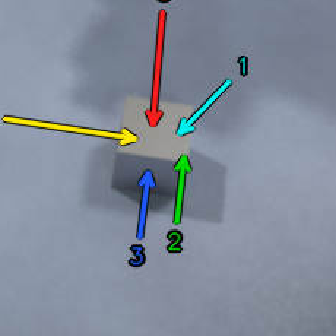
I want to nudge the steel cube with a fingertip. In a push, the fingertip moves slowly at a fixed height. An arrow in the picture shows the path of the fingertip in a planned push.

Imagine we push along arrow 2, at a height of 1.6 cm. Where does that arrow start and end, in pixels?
From (176, 221) to (184, 157)

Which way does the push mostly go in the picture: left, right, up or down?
up

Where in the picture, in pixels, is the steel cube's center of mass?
(151, 147)

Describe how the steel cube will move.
It slides, and turns counterclockwise by about 35° (seen from above).
